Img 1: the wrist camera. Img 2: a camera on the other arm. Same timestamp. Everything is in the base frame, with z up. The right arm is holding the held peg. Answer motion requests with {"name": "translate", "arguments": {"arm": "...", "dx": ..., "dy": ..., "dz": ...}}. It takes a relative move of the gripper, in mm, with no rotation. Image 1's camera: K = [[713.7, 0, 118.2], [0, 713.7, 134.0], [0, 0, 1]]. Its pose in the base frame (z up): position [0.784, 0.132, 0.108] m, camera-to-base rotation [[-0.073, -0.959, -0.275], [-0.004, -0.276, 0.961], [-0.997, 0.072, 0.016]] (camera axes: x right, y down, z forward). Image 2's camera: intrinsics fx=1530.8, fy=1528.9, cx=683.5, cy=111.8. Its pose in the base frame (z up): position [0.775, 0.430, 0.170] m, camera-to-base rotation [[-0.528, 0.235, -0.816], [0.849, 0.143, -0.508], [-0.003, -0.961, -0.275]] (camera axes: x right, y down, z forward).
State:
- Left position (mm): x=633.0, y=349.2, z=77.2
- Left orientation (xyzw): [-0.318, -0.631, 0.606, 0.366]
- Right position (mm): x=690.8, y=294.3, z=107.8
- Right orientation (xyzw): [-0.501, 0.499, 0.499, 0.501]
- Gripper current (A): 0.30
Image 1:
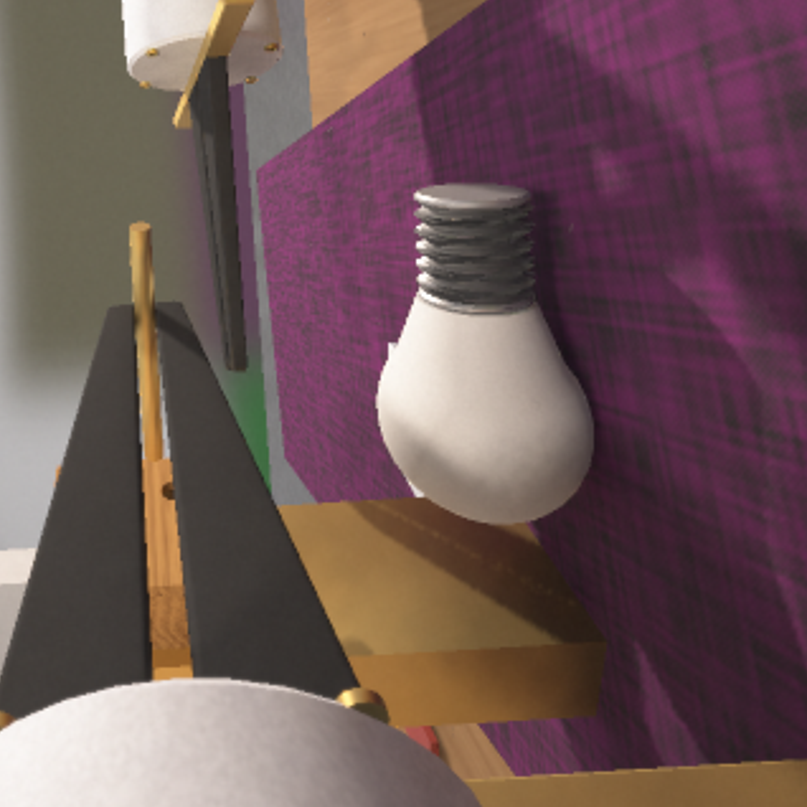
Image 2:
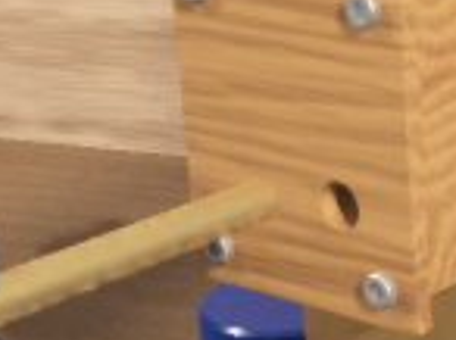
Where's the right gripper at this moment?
x=690.8, y=294.3, z=107.8
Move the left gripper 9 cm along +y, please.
{"name": "translate", "arguments": {"arm": "left", "dx": 0.0, "dy": 90.0, "dz": 0.0}}
